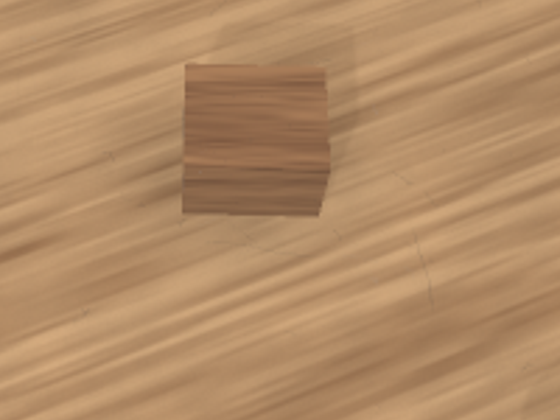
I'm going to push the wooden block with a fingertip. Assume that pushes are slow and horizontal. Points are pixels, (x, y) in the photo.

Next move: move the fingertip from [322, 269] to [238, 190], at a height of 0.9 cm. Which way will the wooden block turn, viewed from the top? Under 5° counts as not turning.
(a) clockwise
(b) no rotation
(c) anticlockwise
a
